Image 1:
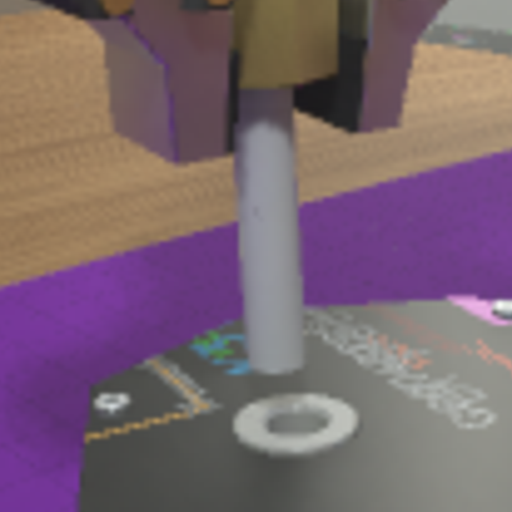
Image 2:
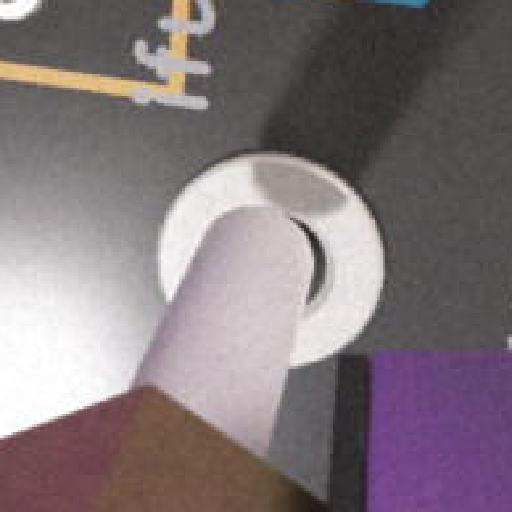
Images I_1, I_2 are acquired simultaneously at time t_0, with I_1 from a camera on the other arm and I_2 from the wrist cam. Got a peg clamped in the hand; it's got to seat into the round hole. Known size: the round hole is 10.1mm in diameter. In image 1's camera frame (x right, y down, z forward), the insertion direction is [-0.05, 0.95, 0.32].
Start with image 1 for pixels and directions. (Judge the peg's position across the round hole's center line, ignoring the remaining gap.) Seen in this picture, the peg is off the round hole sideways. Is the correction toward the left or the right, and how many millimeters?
Toward the right, 2 mm

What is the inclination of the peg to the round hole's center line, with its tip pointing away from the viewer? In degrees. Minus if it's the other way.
-1

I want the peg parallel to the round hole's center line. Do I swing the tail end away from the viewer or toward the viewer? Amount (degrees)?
toward, 1 degree

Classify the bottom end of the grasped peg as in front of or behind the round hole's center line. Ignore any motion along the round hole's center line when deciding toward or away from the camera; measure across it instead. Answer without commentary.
behind

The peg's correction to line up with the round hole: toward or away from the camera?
Toward

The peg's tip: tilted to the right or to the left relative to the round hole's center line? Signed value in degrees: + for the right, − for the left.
2

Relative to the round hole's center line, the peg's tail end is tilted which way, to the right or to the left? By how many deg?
left, 2 degrees
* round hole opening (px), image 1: [295, 419]
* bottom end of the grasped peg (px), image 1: [277, 361]
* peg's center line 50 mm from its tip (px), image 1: [260, 50]
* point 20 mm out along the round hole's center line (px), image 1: [291, 303]
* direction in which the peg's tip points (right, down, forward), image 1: [-0.01, 0.95, 0.31]
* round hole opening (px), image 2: [269, 268]
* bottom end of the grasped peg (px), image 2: [255, 261]
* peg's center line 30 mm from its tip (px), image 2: [192, 434]
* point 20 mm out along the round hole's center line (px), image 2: [242, 370]
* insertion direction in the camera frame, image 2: [0.02, -0.46, 0.89]
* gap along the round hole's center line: 9 mm
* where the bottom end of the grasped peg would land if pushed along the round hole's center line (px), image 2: [267, 222]
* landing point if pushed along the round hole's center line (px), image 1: [280, 411]
